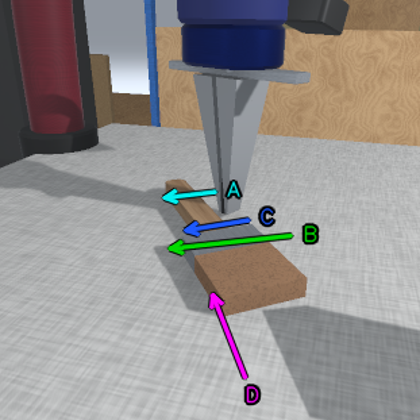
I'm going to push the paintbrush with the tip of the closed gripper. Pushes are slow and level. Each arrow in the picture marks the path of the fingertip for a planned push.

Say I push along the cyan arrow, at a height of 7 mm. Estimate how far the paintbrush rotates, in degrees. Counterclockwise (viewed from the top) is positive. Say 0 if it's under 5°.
16

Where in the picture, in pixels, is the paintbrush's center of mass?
(218, 239)

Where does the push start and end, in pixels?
From (214, 191) to (165, 197)
